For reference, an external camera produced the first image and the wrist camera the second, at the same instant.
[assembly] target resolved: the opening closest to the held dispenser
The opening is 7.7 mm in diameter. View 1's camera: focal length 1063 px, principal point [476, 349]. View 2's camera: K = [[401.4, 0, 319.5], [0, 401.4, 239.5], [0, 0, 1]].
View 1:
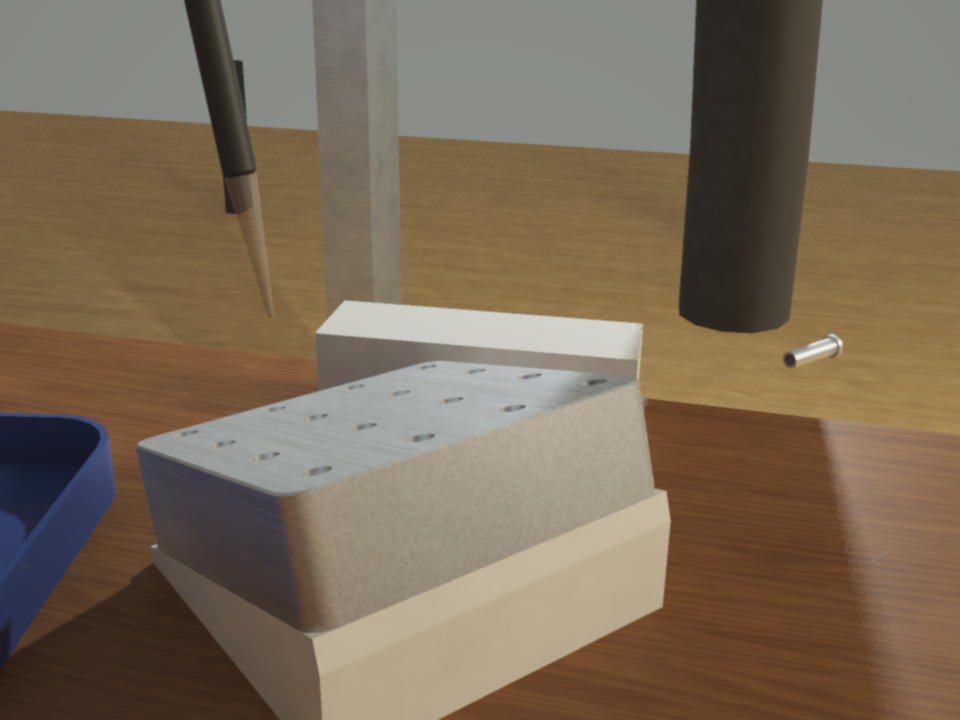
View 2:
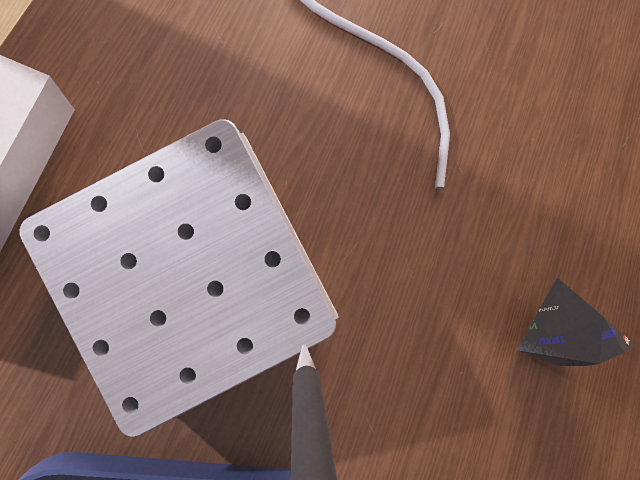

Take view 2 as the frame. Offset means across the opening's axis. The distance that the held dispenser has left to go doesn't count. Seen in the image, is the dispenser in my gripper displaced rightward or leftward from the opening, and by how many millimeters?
Rightward, 2.5 mm
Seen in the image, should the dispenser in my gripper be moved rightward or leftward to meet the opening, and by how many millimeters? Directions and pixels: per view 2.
Leftward, 2.5 mm
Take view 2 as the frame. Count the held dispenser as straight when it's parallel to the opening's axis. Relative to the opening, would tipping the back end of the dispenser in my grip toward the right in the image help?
No
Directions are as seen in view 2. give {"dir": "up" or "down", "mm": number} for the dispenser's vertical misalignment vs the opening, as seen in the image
{"dir": "down", "mm": 3.4}
